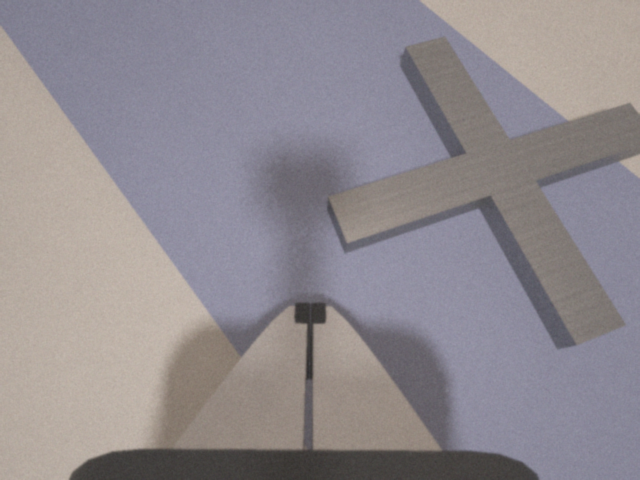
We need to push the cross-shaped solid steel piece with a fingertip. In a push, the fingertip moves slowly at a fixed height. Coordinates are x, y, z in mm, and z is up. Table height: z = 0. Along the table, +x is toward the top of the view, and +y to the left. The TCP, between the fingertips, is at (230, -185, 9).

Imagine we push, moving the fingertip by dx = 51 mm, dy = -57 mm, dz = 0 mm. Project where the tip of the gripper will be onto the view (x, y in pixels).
(436, 202)

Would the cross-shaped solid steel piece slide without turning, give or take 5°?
No.

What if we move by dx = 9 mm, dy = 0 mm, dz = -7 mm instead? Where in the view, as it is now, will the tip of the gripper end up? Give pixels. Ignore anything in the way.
(310, 295)

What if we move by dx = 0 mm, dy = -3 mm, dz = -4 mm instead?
(316, 315)

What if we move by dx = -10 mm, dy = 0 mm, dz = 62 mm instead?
(310, 303)
